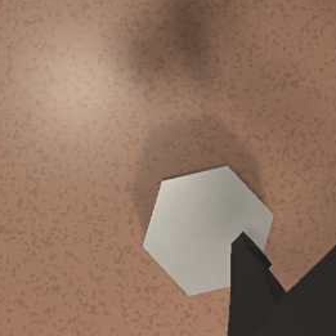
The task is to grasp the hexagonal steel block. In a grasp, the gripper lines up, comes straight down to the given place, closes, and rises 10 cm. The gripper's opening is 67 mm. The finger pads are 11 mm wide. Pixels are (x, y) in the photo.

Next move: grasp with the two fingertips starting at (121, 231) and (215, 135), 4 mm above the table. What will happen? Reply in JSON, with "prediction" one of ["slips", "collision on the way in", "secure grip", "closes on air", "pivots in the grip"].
{"prediction": "slips"}
